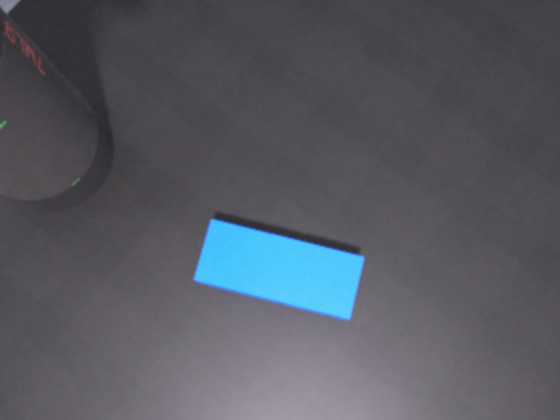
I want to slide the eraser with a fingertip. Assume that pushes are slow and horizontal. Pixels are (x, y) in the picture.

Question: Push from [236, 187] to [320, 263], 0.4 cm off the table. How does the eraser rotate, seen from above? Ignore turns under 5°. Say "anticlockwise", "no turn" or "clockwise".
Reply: clockwise
